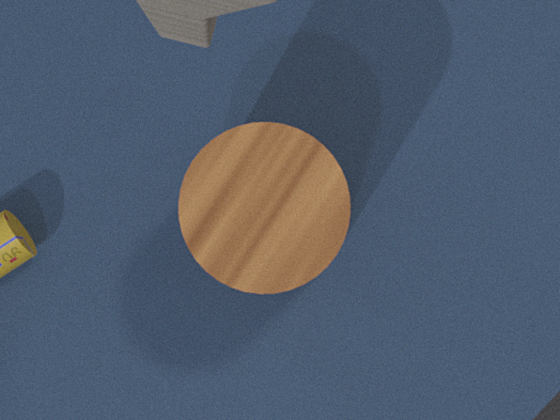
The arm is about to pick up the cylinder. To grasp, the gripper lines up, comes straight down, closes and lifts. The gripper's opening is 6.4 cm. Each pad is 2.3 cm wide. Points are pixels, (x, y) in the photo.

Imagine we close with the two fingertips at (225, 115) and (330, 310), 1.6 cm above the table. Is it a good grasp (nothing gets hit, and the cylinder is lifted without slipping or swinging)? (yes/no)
yes
